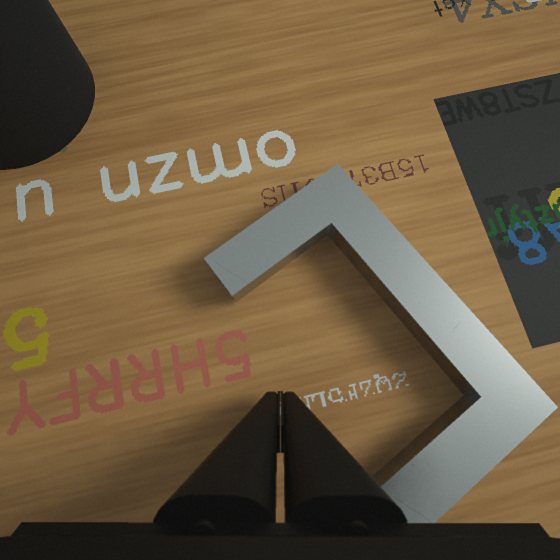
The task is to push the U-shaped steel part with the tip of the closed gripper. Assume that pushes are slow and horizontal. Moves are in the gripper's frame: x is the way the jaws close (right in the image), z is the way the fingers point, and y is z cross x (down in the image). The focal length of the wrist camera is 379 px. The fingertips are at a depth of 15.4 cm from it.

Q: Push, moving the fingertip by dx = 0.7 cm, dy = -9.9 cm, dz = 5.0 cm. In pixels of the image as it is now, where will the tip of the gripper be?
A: [295, 161]

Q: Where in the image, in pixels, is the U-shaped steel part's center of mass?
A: [386, 316]

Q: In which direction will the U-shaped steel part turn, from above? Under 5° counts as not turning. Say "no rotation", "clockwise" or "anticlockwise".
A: clockwise

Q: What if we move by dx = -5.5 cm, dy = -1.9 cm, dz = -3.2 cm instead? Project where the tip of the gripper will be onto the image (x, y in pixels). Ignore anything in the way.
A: [106, 401]

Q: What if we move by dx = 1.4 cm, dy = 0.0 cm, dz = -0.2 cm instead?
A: [315, 407]
